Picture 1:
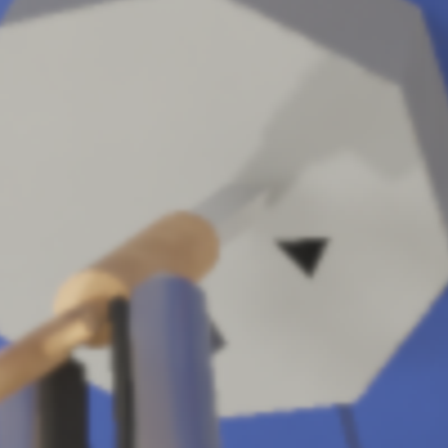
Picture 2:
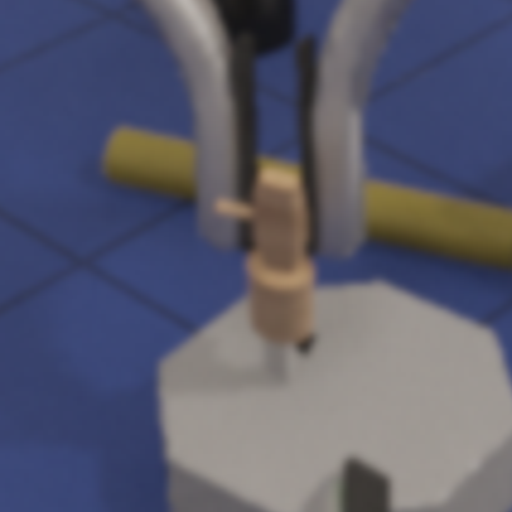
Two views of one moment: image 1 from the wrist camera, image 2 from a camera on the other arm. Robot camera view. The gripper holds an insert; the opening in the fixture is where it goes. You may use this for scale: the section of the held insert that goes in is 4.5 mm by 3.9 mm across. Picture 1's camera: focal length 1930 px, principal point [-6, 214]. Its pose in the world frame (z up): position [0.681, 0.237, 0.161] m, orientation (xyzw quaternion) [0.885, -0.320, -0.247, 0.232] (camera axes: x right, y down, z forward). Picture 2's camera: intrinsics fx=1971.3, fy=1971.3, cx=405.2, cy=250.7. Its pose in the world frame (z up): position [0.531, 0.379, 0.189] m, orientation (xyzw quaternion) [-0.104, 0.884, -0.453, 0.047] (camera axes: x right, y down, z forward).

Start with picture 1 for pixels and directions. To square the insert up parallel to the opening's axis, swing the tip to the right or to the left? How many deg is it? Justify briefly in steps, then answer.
Tip at [251, 197]
30 mm back along its center line: [74, 324]
If it were straight, that would be at [182, 407]
The difference has a component of 127.8 px to the left
At about 12.47 px/mm, that's 127.8 / 12.47 = 10.2 mm
Its tail end leans asin(10.2 / 30) = 20° that way, so its tip points to the right
Answer: 20° left

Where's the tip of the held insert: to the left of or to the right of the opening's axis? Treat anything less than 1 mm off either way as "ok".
left

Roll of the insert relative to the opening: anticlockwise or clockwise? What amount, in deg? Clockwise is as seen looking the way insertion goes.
Unclear from this view: somewhere between 11° clockwise and 16° anticlockwise. I'd look again from closer, or from another side.

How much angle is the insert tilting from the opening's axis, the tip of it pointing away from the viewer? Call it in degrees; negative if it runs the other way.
7

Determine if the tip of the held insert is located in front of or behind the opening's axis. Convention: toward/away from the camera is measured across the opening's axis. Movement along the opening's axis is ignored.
in front

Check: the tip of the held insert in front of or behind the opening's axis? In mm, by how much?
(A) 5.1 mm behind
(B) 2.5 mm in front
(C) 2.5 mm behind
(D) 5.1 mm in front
D

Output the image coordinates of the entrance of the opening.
[304, 252]

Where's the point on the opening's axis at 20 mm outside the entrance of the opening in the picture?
[266, 388]

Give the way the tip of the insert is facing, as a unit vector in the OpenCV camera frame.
[0.58, -0.35, 0.74]

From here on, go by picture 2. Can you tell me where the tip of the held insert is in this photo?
[282, 371]

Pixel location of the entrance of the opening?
[301, 342]

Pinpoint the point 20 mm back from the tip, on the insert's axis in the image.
[280, 294]

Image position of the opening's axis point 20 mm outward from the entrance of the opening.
[298, 227]

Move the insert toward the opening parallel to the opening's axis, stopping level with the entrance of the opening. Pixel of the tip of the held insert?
[282, 377]

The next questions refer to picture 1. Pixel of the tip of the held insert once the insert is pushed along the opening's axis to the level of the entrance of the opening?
[254, 191]

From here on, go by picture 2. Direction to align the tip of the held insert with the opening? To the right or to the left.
right
